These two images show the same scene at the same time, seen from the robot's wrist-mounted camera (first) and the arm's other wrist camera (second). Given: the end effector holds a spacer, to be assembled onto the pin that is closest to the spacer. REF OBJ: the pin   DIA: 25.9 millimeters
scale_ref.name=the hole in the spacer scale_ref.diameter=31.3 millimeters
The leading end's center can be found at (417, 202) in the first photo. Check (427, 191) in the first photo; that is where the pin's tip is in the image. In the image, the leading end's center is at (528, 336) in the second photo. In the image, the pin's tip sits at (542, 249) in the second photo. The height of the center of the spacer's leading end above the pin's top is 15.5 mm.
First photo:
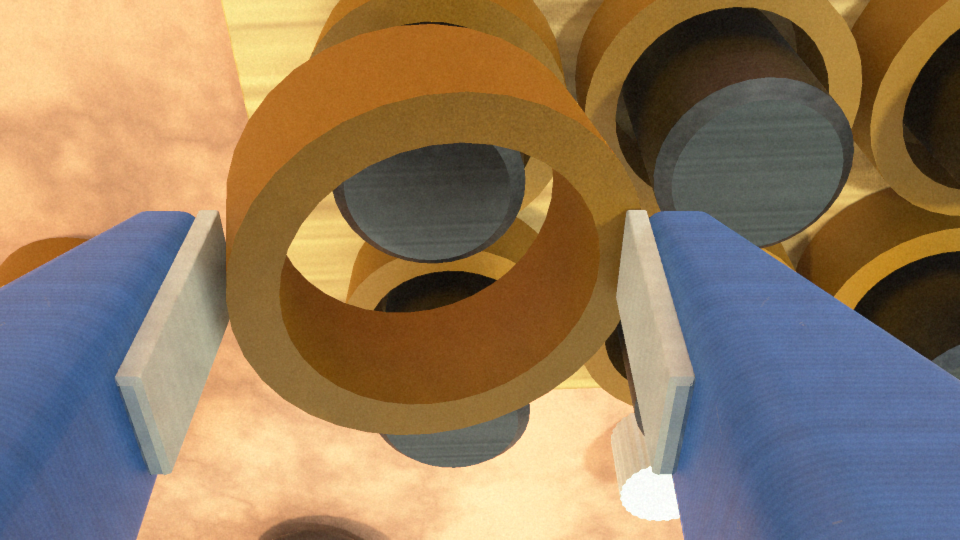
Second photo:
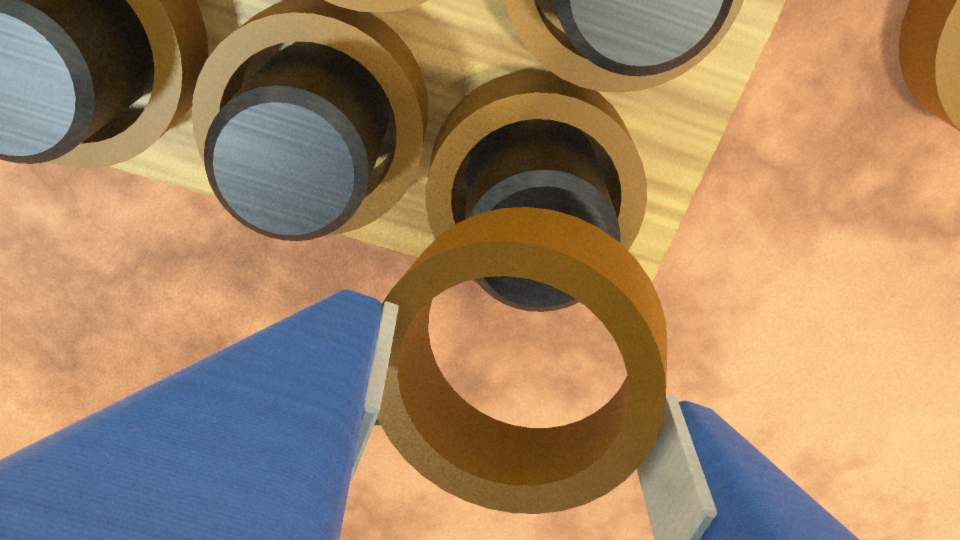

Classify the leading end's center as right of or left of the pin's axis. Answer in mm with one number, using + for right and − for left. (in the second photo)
-3.6

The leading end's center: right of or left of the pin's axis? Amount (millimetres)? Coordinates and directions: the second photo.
3.6 mm left

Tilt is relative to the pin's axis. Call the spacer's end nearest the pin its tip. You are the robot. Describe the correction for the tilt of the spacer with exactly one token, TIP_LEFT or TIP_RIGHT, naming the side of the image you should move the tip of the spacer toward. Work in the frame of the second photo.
TIP_LEFT

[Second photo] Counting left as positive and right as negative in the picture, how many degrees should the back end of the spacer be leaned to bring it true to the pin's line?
-11°

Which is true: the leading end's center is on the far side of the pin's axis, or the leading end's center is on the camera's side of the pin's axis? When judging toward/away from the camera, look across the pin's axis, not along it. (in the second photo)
far side

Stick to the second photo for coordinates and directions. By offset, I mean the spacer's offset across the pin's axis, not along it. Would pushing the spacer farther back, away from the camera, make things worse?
Yes

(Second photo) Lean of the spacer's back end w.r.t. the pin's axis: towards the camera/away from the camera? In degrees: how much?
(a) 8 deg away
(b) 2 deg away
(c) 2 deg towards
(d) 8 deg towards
d
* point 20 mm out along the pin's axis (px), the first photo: (418, 282)
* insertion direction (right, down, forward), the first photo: [0.00, -0.59, 0.81]
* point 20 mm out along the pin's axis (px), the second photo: (551, 310)
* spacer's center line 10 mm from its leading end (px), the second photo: (517, 366)
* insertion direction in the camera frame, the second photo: [0.00, -0.46, 0.89]
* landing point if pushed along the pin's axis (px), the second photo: (524, 287)
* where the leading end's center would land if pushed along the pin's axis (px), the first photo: (425, 138)

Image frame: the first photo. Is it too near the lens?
Yes

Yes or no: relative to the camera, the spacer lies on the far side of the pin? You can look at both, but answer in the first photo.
No
